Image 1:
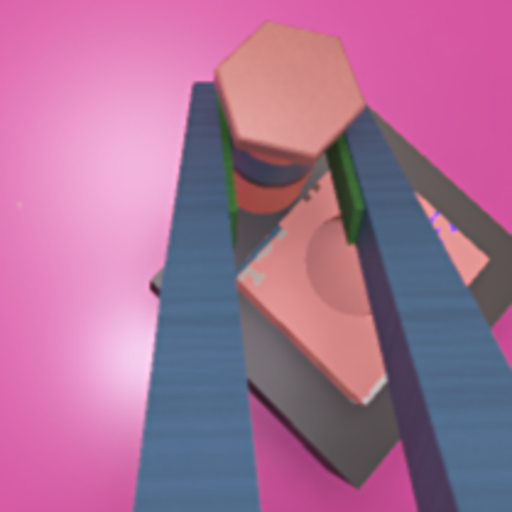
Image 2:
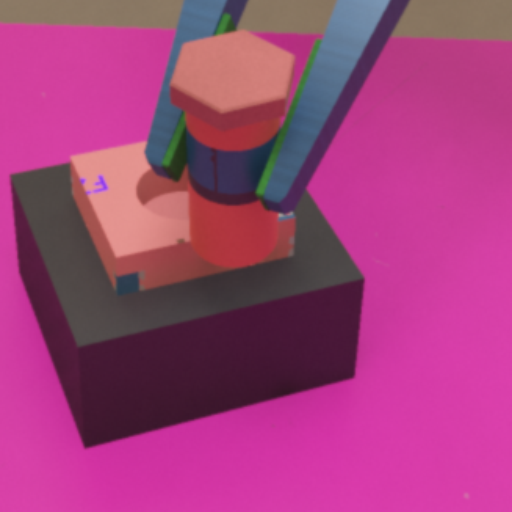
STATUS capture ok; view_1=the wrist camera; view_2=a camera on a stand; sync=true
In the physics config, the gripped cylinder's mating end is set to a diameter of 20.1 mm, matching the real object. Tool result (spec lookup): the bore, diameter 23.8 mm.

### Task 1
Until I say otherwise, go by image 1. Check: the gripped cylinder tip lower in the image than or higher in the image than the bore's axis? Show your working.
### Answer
Tip at (261, 170), bore at (355, 263)
Gap along the axis ≈ 8.8 mm
Pushed straight in, it lands at (256, 178)
Its miss has a component of 84.2 px toward the top of the picture
Scale that way ≈ 4.23 px/mm
Offset = 84.2 / 4.23 = 19.9 mm
Answer: higher
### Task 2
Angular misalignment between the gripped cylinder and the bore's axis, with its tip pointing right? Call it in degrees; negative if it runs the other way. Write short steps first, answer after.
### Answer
Tip at (261, 170)
30 mm back along its center line: (277, 123)
If it were straight, that would be at (281, 138)
The difference has a component of 3.2 px left
At about 5.06 px/mm, that's 3.2 / 5.06 = 0.6 mm
Its back end leans asin(0.6 / 30) = 1° that way, so its tip points right
Answer: 1
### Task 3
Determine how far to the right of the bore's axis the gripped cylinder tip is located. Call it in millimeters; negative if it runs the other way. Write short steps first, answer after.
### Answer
Tip at (261, 170), bore at (355, 263)
Gap along the axis ≈ 8.8 mm
Pushed straight in, it lands at (256, 178)
Its miss has a component of 96.1 px left
Scale that way ≈ 4.19 px/mm
Offset = 96.1 / 4.19 = 22.9 mm
Answer: -22.9
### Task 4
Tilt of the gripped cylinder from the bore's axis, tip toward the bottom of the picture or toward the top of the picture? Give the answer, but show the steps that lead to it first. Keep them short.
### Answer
Tip at (261, 170)
30 mm back along its center line: (277, 123)
If it were straight, that would be at (281, 138)
The difference has a component of 14.5 px toward the top of the picture
At about 4.95 px/mm, that's 14.5 / 4.95 = 2.9 mm
Its back end leans asin(2.9 / 30) = 6° that way, so its tip points toward the bottom of the picture
Answer: down
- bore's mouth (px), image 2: (183, 189)
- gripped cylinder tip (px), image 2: (233, 235)
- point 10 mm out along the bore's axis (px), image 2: (183, 156)
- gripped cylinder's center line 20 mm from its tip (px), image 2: (233, 170)
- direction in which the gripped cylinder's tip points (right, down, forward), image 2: [-0.01, 0.73, 0.68]
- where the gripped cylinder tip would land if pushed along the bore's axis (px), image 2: (233, 264)
